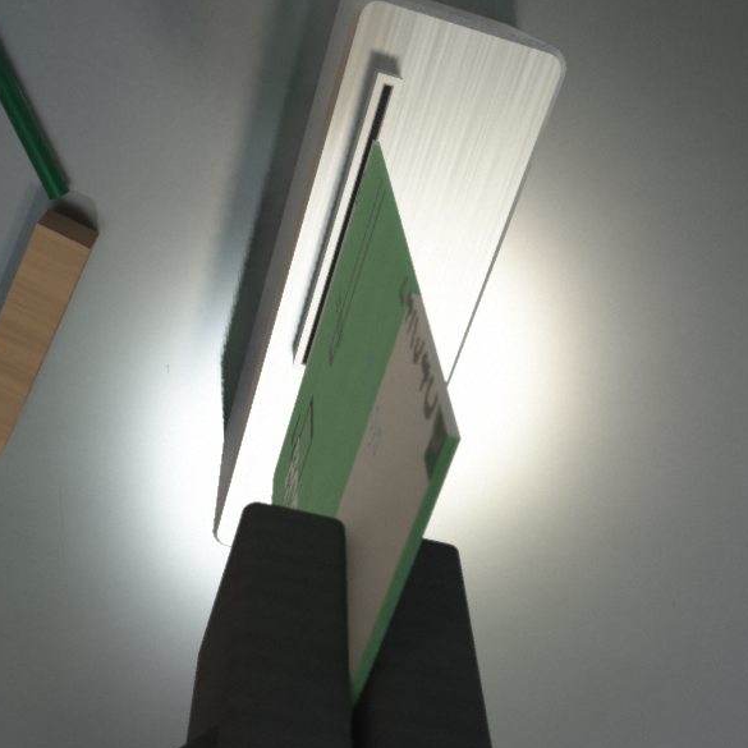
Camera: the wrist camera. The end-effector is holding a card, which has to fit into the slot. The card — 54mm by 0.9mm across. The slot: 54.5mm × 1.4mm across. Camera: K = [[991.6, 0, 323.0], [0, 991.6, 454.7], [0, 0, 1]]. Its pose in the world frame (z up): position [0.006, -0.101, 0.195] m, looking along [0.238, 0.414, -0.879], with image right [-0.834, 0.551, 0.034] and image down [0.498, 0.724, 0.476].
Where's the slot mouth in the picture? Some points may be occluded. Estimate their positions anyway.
(344, 234)
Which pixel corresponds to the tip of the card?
(321, 321)
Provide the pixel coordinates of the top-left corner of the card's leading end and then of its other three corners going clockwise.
(369, 149), (376, 151), (280, 468), (275, 466)
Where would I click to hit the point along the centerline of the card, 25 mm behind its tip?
(322, 394)
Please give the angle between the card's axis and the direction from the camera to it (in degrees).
21.1
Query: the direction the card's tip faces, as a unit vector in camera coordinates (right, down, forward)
[-0.01, -0.48, 0.88]
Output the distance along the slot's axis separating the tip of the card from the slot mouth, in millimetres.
44.2
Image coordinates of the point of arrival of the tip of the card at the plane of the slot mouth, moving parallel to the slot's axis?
(314, 237)
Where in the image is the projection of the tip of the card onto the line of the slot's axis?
(359, 318)
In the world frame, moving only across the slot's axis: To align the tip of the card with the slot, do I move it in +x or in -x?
-x
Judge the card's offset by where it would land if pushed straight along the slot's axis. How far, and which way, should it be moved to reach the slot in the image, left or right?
5.6 mm right
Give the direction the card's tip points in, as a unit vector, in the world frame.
[-0.02, 0.01, -1.00]
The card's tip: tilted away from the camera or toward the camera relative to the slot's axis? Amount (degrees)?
0.1° toward
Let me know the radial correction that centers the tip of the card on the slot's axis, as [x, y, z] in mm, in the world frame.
[-4.9, 2.7, 0.0]
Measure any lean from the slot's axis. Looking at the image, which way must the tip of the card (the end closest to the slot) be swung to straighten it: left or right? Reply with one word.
left
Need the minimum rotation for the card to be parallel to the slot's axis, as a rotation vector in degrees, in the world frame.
[-1, -1, 0]
